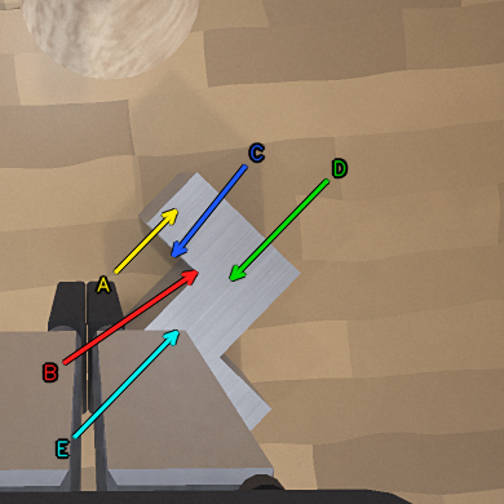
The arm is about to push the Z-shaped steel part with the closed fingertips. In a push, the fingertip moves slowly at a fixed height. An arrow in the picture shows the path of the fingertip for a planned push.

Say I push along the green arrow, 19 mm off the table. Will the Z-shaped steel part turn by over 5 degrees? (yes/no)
no
